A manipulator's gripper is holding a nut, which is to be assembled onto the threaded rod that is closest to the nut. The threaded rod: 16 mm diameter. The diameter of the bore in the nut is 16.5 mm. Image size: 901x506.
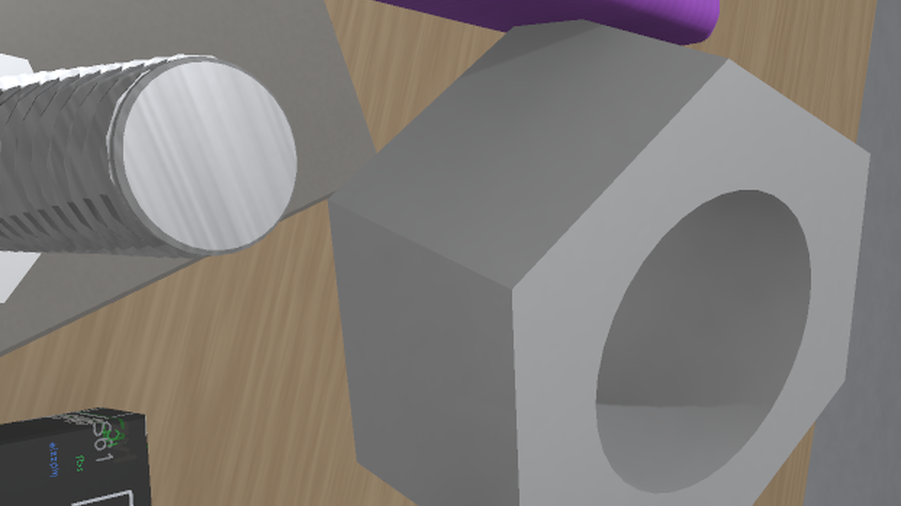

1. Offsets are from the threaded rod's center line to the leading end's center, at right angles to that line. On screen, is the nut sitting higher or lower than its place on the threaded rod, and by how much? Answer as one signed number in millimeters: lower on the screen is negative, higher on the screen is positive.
-7 mm

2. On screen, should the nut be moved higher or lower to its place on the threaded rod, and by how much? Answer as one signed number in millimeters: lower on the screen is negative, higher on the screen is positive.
+7 mm

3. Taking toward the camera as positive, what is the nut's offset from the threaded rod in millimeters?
4 mm

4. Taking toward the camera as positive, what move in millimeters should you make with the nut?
-4 mm

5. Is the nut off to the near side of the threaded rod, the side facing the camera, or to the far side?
near

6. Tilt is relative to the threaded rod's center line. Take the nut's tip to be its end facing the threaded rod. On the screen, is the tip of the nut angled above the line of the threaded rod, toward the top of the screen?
Yes

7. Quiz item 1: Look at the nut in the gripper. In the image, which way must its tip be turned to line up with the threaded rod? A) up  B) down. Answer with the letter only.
B

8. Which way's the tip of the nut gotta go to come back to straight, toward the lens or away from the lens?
Toward

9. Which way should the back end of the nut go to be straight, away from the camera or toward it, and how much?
Away from the camera, 6 degrees.

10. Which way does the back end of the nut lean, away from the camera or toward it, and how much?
Toward the camera, 6 degrees.
